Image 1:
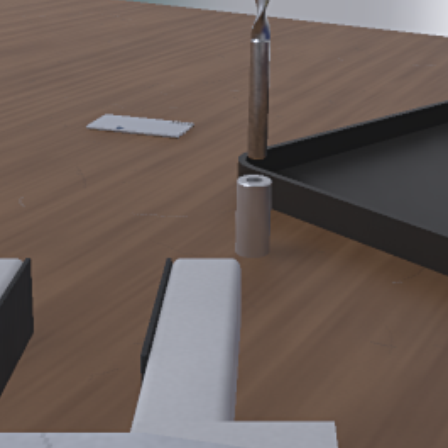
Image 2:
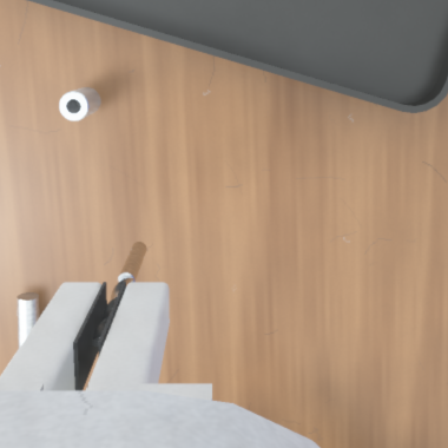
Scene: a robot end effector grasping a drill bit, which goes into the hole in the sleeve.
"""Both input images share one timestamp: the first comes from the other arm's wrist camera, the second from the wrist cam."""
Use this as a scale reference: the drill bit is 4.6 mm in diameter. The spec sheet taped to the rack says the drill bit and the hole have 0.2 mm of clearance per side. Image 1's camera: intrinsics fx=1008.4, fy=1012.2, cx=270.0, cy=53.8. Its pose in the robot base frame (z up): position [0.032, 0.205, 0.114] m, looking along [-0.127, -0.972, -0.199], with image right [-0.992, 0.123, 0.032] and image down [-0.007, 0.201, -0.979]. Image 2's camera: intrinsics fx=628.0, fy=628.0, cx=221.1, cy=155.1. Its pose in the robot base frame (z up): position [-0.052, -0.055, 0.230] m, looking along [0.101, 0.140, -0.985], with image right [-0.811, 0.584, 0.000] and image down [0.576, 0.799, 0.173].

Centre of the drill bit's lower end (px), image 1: (257,156)
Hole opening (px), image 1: (254,179)
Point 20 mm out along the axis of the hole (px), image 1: (256,111)
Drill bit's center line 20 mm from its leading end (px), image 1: (259,73)
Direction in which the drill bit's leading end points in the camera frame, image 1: [-0.03, 0.98, 0.20]
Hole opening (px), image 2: (73,106)
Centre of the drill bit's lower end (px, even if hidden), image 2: (139,248)
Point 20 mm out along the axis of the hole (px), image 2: (58,112)
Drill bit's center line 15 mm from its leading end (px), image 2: (132,264)
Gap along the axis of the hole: 22 mm
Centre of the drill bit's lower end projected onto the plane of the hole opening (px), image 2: (147,228)
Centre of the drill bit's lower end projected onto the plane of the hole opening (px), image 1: (254,245)

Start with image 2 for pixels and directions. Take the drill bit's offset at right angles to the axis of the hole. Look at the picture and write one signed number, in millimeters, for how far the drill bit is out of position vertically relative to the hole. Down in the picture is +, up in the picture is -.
+42 mm

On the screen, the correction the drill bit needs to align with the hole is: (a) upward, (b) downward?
(a) upward

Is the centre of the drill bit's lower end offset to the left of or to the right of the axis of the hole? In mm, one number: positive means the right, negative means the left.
+24

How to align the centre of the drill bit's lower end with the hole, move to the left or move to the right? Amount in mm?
24 mm left
